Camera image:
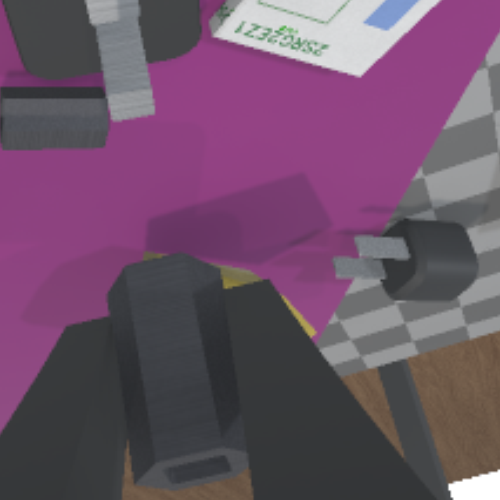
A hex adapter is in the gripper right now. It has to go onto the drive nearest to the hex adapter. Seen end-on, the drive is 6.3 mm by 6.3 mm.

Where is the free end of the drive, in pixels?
(131, 105)
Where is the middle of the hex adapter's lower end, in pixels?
(162, 279)
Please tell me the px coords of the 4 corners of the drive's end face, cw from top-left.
(106, 95), (151, 87), (155, 114), (112, 122)
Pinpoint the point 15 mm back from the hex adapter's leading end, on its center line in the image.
(185, 401)
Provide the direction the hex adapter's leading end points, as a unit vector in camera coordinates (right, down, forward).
[-0.17, -0.80, 0.57]
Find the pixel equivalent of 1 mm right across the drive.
7.0
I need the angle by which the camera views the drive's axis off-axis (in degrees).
53.2
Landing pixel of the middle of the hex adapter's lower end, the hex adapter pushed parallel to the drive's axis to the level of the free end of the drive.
(126, 80)
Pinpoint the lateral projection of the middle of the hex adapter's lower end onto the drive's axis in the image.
(167, 299)
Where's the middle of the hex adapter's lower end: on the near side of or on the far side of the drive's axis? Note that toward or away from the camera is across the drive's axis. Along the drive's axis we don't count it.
Near side
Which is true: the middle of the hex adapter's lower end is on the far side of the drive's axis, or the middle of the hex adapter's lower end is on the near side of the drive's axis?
Near side
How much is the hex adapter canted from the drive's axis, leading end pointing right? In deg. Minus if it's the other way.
-0.1
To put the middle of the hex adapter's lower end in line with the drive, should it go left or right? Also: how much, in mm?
0.1 mm right
